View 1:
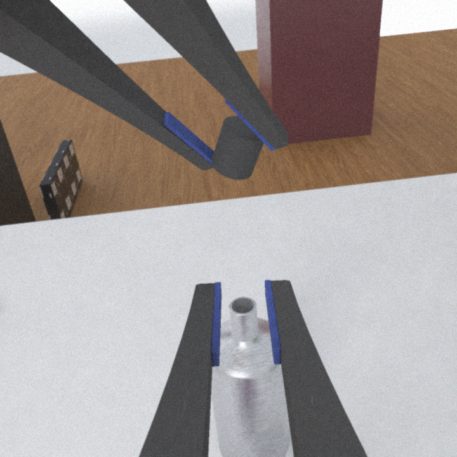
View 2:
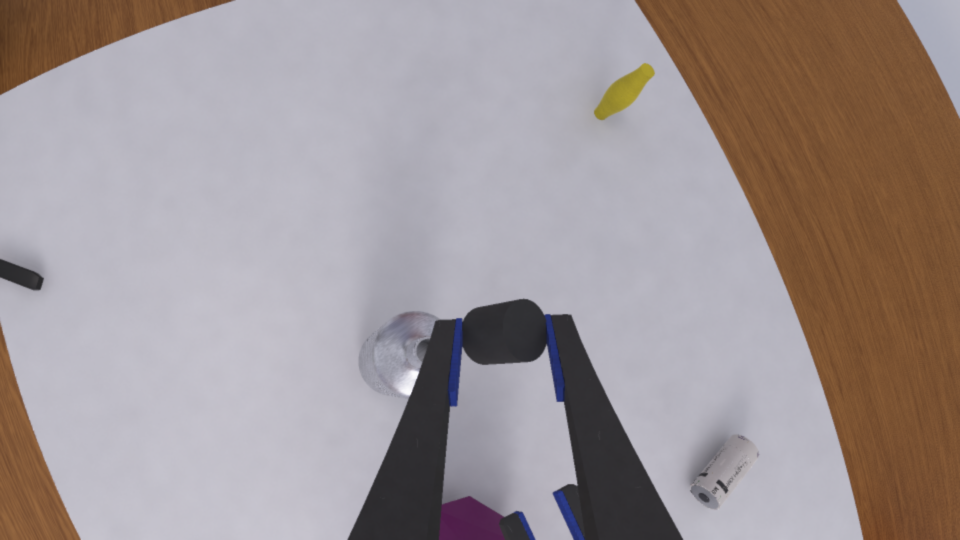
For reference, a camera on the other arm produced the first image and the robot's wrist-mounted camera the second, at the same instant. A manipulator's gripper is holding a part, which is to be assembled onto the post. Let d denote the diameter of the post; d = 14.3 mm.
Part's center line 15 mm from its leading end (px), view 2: (515, 331)
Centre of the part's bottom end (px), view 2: (483, 335)

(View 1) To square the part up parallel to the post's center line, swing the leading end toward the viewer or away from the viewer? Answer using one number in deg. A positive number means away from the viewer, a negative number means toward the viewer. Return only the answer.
-9

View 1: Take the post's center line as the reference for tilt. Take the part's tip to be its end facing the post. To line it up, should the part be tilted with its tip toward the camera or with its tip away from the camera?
Tilt it 9° with its tip toward the camera.
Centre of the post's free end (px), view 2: (428, 351)
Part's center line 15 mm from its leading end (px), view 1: (242, 137)

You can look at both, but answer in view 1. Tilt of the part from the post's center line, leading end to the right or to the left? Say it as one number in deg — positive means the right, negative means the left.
-20

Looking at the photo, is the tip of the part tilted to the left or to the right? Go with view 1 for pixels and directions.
To the left.

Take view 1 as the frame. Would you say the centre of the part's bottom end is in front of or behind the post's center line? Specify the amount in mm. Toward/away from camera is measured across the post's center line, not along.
0 mm
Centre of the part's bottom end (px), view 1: (231, 167)
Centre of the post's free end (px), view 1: (242, 305)
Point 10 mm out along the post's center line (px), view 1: (241, 290)
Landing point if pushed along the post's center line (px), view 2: (429, 351)
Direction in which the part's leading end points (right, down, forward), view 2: [-0.64, 0.19, 0.74]
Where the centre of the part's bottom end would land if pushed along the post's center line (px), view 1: (243, 305)
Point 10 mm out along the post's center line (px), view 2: (433, 349)
